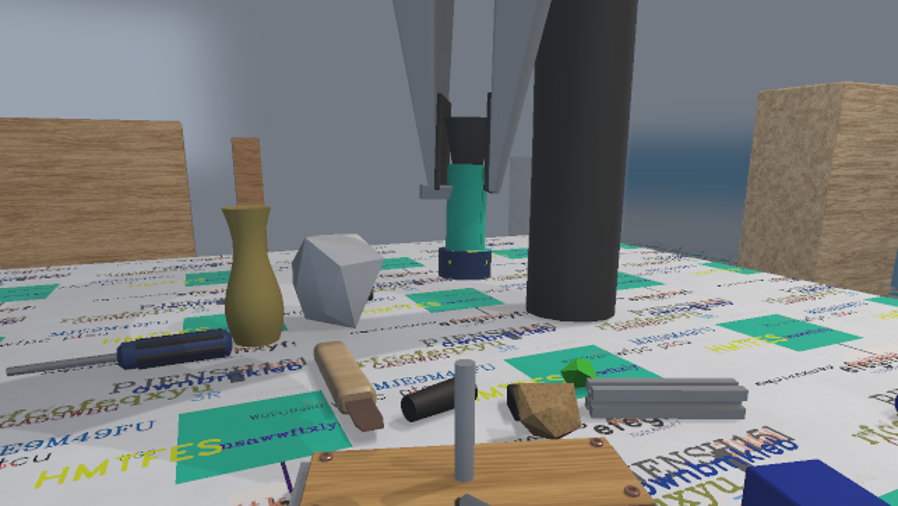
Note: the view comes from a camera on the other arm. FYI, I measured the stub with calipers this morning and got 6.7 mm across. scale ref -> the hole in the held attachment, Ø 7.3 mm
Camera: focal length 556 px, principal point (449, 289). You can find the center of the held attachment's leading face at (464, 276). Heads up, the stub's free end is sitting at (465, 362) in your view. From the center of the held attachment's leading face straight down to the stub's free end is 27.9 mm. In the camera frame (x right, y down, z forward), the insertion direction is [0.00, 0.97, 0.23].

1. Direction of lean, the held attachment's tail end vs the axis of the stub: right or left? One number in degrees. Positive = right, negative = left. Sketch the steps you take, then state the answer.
Bottom at (464, 276)
30 mm back along its center line: (467, 178)
If it were straight, that would be at (465, 179)
The difference has a component of 2.0 px right
At about 3.3 px/mm, that's 2.0 / 3.3 = 0.6 mm
Its tail end leans asin(0.6 / 30) = 1° that way, so its bottom points left
Answer: 1
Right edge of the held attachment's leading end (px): (490, 276)
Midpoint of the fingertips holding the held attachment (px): (465, 191)
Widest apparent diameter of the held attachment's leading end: 52 px
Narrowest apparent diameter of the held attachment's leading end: 8 px
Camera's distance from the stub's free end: 18.1 cm
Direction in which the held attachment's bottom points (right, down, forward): [-0.02, 0.98, 0.18]
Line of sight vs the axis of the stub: 69°
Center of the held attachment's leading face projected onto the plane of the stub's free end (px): (463, 360)
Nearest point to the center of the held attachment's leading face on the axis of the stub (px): (465, 277)
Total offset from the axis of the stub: 2.4 mm
